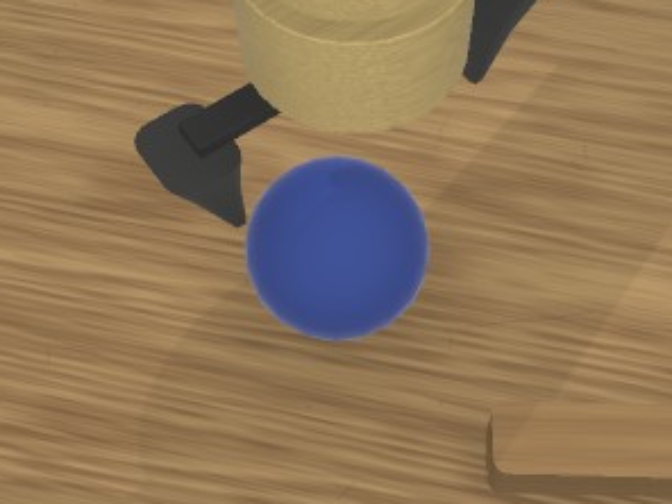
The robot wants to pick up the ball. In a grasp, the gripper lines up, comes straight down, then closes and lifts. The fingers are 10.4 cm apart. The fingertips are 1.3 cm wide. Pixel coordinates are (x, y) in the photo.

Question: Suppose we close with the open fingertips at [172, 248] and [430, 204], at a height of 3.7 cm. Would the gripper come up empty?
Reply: No
